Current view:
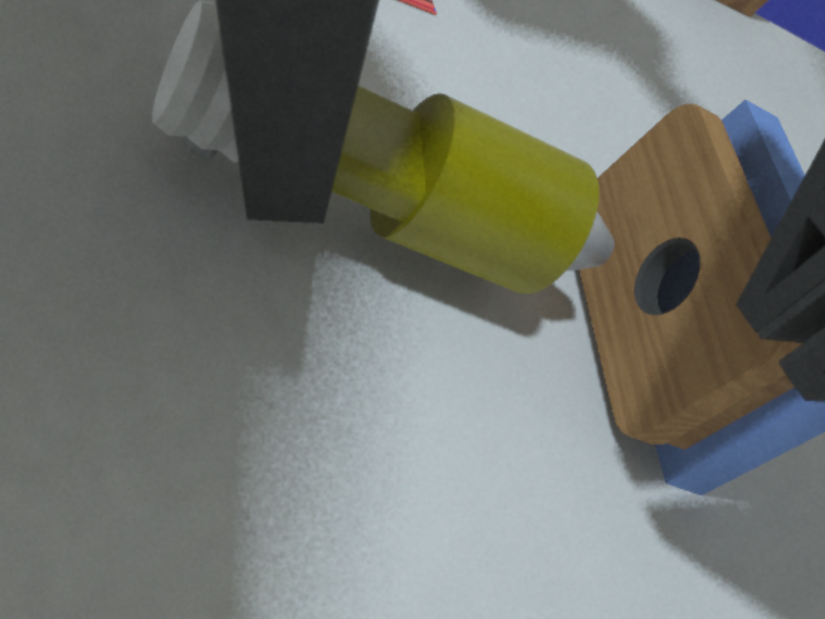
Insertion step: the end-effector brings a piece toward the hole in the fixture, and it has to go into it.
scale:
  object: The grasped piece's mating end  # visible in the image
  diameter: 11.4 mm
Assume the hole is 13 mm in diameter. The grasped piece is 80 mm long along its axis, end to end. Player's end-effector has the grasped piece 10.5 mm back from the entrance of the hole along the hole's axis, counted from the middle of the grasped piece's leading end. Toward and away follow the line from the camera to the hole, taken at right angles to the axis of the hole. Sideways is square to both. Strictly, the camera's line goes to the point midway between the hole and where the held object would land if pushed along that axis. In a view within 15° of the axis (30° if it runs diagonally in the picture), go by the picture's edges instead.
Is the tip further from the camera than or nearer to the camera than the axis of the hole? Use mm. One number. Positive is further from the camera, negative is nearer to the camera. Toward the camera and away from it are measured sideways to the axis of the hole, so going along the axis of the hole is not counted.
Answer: 5.2

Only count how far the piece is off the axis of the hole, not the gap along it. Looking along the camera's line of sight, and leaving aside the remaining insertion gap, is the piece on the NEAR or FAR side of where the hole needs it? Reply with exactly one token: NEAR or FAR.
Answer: FAR

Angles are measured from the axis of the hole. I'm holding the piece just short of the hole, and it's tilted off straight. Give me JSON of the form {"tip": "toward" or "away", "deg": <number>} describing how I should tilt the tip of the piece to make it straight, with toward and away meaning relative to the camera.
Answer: {"tip": "away", "deg": 2}

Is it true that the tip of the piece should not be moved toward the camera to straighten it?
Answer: Yes
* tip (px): [601, 250]
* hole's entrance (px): [666, 276]
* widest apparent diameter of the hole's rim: 77 px
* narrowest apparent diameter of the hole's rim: 51 px
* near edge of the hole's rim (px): [690, 287]
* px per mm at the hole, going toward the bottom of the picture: 6.0
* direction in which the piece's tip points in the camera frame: [0.90, 0.31, 0.32]
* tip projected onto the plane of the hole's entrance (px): [646, 270]
